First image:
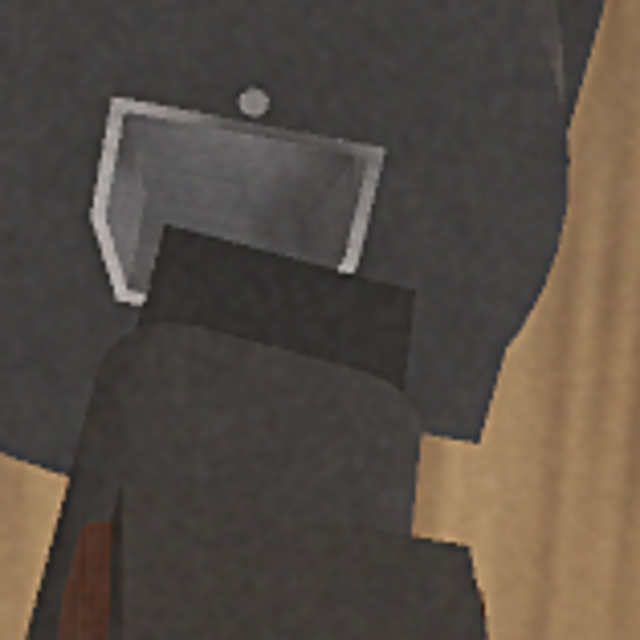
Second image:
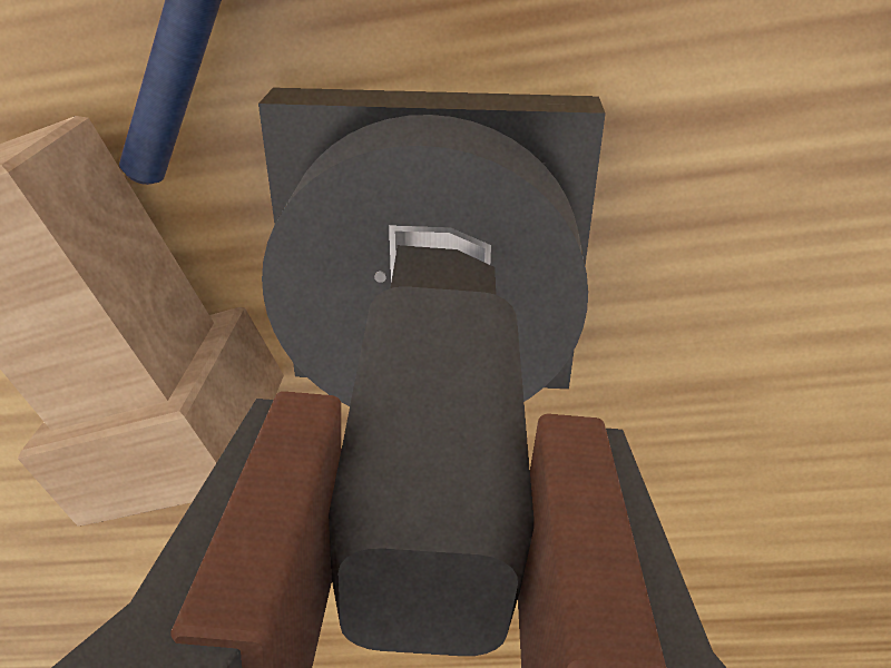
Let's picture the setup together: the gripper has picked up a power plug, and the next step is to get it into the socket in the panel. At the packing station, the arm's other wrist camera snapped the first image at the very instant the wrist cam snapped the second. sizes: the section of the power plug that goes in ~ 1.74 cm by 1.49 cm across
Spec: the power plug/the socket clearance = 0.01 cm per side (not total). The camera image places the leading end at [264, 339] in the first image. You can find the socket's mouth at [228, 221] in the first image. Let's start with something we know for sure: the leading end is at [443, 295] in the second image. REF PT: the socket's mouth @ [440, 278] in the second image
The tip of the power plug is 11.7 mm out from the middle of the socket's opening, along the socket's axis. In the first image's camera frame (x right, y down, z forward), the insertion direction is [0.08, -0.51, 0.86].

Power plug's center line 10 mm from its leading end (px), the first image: [247, 430]
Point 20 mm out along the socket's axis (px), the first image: [206, 386]
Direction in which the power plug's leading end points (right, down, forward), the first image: [0.13, -0.53, 0.84]
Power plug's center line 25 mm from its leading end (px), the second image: [437, 403]
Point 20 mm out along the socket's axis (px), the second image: [431, 344]
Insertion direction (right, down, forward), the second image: [0.06, -0.56, 0.83]
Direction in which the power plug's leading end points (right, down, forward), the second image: [0.03, -0.60, 0.80]
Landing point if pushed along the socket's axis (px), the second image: [447, 260]
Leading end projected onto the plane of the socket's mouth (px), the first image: [274, 245]
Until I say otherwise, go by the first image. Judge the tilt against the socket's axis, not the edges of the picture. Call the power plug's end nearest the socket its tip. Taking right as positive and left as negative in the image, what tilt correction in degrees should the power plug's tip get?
-3°
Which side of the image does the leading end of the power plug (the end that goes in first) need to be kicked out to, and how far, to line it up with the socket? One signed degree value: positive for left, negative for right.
3°
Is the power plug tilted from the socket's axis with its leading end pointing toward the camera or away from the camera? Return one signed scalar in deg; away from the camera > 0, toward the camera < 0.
-2
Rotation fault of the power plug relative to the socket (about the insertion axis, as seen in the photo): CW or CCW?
CW
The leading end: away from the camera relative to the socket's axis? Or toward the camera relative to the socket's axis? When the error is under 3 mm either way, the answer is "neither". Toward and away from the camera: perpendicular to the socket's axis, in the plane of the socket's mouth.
neither
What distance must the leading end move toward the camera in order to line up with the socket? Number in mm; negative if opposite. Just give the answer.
2
